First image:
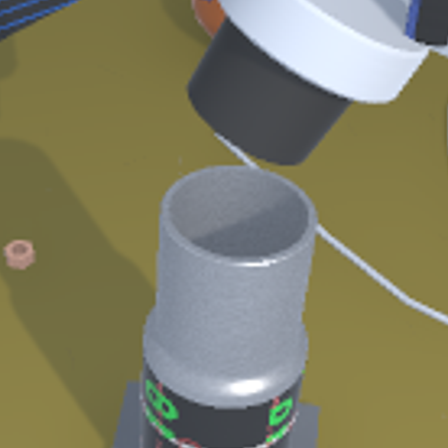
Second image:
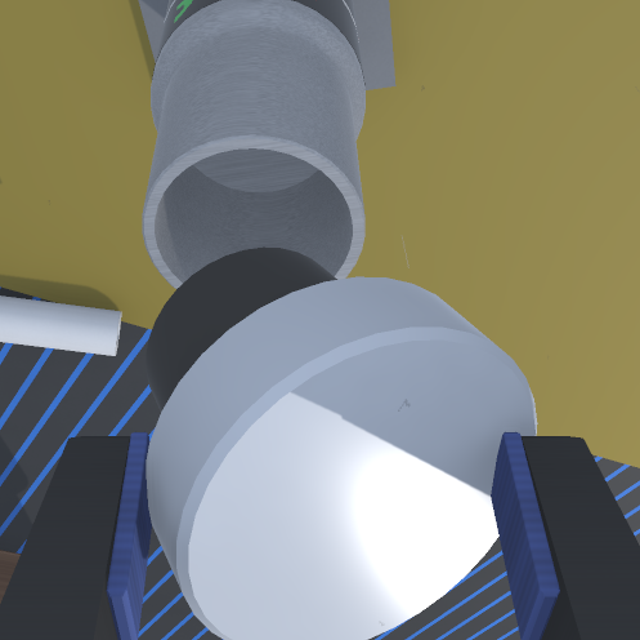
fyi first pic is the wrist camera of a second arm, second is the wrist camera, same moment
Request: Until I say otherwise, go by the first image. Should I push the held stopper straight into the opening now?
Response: No. Swing the held stopper's back end 25° left and 6° towards the camera, pivoting on its leading end. Then guide it straight in.

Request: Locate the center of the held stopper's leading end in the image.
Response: [248, 118]

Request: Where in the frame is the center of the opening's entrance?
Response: [239, 211]

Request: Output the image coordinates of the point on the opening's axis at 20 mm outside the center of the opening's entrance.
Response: [246, 143]

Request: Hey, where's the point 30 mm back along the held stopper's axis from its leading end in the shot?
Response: [321, 12]

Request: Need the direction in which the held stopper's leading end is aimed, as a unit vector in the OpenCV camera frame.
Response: [-0.49, 0.65, 0.58]

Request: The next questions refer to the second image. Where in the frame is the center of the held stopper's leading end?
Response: [249, 345]

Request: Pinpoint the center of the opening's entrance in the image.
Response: [253, 234]

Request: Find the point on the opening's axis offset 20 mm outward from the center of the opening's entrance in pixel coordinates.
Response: [251, 314]

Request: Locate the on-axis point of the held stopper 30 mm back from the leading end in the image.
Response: [342, 469]

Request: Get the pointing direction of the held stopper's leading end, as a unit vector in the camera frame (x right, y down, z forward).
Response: [-0.40, -0.48, 0.78]

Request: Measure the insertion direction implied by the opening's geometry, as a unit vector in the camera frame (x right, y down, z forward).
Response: [0.00, -0.68, 0.74]

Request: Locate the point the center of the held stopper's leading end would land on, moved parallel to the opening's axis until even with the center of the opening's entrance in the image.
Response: [253, 233]

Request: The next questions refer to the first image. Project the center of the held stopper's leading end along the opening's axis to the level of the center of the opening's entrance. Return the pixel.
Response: [239, 211]

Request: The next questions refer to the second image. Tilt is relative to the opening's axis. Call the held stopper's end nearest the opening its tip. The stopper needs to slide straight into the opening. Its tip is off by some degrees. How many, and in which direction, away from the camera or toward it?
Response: 12 degrees, away from the camera.

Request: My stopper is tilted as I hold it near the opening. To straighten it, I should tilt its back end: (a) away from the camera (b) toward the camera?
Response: a

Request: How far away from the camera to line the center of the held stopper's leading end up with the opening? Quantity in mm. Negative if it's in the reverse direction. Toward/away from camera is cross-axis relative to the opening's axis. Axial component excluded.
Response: 0.1

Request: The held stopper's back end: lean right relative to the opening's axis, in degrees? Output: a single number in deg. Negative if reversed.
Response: 23
